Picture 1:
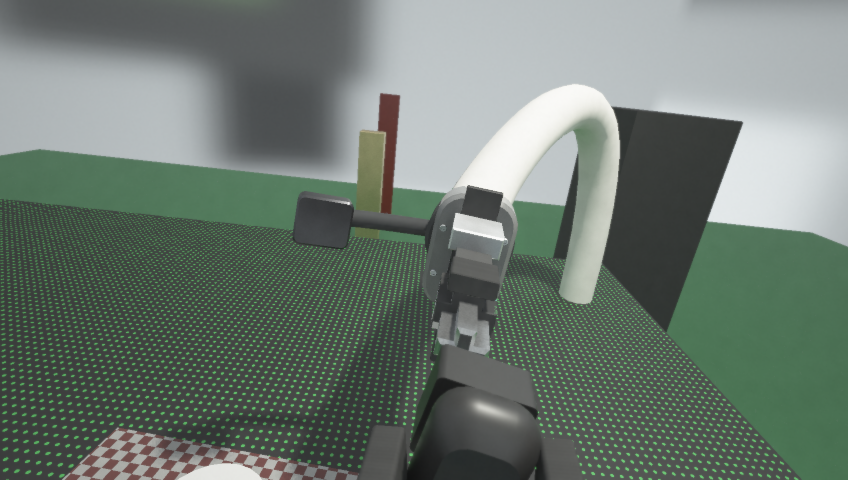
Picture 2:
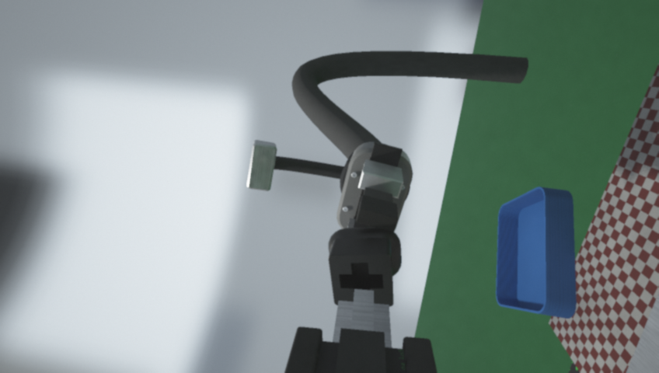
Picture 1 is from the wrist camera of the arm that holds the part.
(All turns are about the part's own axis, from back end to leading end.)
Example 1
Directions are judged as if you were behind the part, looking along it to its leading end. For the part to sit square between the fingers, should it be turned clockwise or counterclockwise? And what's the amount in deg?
Counterclockwise, 19°

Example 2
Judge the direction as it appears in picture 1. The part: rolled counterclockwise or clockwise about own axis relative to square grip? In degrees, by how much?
Clockwise, 19°

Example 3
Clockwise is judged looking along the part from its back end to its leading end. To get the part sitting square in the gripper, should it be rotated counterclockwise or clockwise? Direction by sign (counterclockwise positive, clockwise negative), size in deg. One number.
19

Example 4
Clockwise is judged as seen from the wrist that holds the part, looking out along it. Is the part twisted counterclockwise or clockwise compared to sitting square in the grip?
Clockwise
